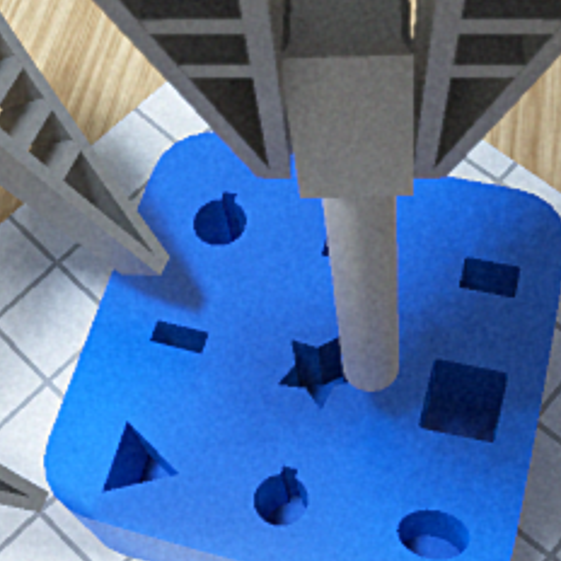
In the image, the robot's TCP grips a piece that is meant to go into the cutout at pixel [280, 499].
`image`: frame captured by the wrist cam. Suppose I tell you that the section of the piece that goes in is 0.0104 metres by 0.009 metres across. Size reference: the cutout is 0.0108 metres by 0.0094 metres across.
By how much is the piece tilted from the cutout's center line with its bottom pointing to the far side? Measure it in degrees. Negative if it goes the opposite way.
-2
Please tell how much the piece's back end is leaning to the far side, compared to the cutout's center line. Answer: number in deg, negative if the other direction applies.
2
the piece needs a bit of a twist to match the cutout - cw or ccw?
cw
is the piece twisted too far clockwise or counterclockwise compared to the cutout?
counterclockwise
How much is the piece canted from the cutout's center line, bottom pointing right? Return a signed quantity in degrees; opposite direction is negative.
0
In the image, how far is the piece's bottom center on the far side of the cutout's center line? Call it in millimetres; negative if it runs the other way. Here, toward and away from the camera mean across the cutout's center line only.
14.5
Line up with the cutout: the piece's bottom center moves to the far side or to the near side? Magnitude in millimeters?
Near side, 14.5 mm
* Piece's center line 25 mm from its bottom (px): (366, 293)
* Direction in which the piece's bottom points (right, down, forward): [0.04, 0.61, 0.79]
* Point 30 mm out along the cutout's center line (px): (262, 446)
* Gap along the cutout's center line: 18.6 mm
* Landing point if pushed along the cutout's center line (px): (372, 405)
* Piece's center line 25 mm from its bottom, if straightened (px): (368, 298)
